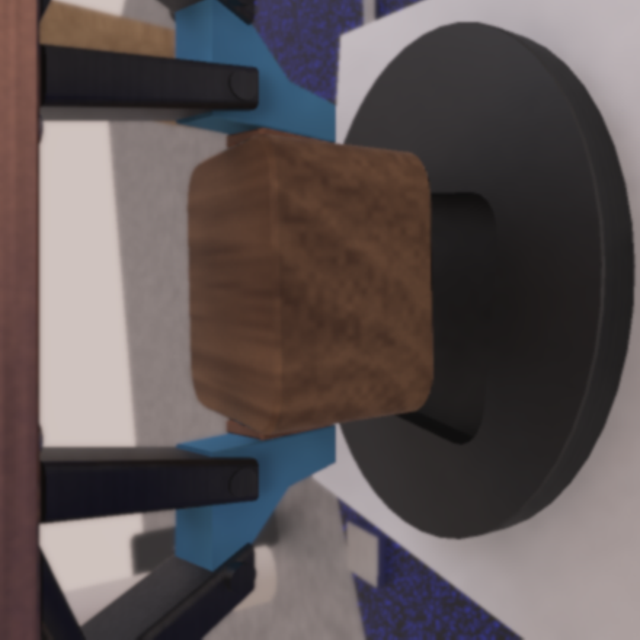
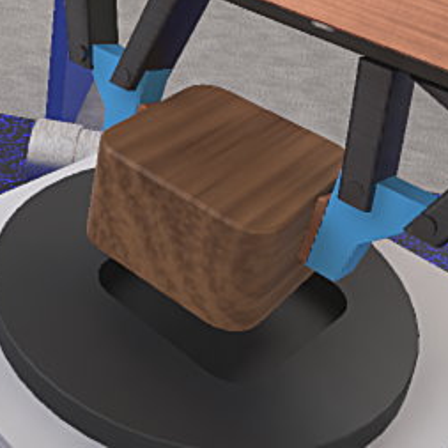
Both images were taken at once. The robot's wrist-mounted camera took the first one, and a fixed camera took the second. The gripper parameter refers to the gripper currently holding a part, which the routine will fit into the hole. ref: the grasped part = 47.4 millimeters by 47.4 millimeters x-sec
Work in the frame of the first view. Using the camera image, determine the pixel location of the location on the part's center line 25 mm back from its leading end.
(240, 284)
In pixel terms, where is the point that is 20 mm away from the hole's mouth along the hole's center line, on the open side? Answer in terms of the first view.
(329, 309)
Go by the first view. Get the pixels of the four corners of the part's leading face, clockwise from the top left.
(321, 182), (430, 151), (434, 411), (325, 383)
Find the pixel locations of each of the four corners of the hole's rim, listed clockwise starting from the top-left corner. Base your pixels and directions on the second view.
(82, 272), (209, 204), (361, 300), (239, 397)
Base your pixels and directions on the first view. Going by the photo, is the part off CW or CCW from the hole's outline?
It's off 6° CCW.
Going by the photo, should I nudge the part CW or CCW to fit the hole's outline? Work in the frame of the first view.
Nudge it 6° CW.
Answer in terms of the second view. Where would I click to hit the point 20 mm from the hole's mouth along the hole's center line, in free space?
(234, 219)
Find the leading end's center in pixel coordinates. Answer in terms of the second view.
(207, 241)
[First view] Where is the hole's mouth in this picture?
(420, 309)
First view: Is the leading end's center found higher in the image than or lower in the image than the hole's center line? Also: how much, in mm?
Higher, 5.4 mm
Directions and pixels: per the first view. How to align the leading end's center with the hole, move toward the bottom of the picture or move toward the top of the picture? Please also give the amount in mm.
Down, 5.4 mm
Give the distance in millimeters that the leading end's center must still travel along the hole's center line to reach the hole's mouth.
11.0 mm
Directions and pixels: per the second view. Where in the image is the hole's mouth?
(222, 286)
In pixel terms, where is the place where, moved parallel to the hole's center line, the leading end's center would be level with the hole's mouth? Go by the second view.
(201, 277)
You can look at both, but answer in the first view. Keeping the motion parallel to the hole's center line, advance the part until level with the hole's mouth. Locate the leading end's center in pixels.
(418, 283)
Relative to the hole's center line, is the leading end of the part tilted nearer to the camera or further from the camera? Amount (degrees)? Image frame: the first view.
0°
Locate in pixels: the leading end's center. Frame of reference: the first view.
(370, 282)
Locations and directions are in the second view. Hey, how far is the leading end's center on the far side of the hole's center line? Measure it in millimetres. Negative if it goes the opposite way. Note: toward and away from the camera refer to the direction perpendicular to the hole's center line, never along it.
1.5
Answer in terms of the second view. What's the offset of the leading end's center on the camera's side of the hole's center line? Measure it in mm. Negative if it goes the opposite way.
-1.5
